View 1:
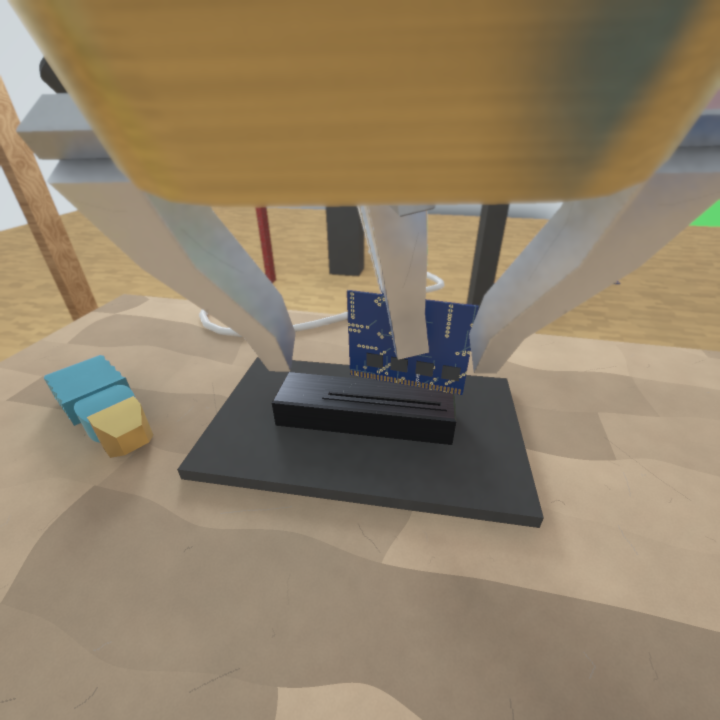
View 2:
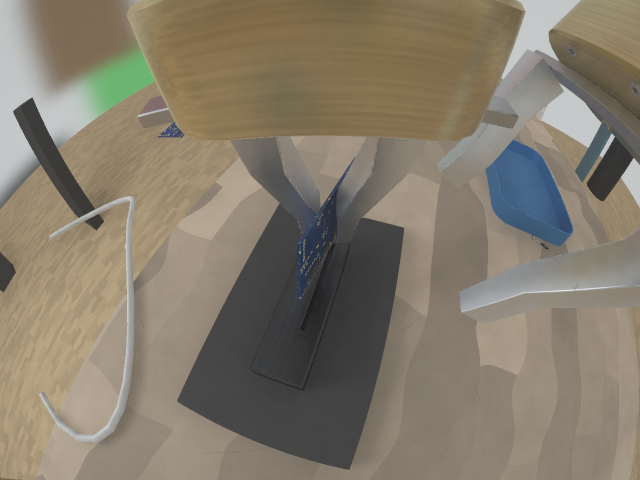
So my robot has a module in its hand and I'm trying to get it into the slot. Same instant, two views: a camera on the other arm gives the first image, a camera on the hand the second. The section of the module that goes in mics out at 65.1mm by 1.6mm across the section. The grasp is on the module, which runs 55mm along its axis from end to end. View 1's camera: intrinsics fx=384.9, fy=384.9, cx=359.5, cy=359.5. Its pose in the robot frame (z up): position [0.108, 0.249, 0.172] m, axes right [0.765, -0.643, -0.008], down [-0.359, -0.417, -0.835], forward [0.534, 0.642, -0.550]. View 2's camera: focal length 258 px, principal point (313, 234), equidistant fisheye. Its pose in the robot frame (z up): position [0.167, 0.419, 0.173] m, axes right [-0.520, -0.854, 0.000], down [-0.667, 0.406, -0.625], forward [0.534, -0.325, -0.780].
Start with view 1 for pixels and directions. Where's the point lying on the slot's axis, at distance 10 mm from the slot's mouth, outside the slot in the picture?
(384, 384)

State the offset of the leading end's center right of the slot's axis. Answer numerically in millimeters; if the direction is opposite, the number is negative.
11.5

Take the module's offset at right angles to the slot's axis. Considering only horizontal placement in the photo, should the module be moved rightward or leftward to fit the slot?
It should be moved leftward.

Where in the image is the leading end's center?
(404, 384)

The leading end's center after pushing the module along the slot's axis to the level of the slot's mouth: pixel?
(403, 399)

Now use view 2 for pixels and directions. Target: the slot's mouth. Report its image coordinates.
(319, 282)

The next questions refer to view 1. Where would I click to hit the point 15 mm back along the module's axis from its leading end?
(405, 363)

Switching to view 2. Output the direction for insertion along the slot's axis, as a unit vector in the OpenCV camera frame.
[0.00, 0.63, 0.78]

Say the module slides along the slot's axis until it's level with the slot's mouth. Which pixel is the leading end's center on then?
(322, 267)

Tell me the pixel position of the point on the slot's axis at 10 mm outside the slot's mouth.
(319, 274)

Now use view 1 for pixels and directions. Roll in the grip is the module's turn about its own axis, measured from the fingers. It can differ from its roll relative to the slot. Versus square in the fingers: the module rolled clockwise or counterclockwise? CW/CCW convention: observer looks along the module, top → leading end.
clockwise

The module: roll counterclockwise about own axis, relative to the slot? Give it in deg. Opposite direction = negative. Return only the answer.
-8

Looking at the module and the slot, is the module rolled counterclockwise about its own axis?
no

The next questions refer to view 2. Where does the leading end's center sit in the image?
(323, 257)

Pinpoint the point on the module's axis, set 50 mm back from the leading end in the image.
(331, 199)

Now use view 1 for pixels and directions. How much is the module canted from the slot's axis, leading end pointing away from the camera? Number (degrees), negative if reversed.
3

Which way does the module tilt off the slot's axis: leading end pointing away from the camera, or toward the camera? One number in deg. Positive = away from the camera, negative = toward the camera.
3

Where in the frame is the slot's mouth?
(383, 398)

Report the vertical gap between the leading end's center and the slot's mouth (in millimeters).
11.2 mm

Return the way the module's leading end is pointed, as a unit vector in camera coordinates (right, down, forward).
[0.02, 0.81, 0.59]
